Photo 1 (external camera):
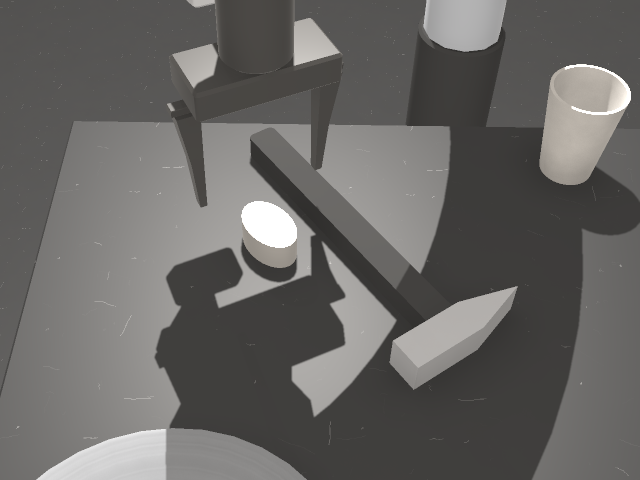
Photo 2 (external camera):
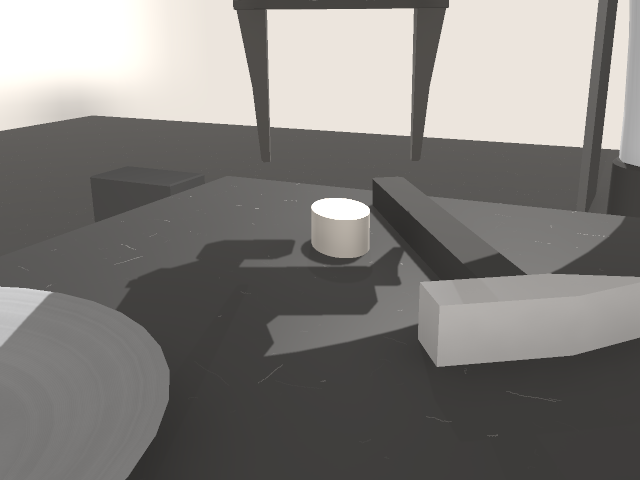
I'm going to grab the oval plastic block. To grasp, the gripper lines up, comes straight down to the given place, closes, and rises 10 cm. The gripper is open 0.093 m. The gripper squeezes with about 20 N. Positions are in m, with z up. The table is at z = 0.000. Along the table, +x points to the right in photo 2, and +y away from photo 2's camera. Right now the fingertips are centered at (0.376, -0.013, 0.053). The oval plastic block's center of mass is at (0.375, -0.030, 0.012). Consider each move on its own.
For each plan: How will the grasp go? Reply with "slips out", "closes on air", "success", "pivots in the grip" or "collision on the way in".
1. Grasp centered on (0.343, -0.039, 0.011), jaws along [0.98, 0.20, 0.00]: collision on the way in
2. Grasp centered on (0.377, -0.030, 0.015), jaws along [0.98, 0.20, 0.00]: collision on the way in
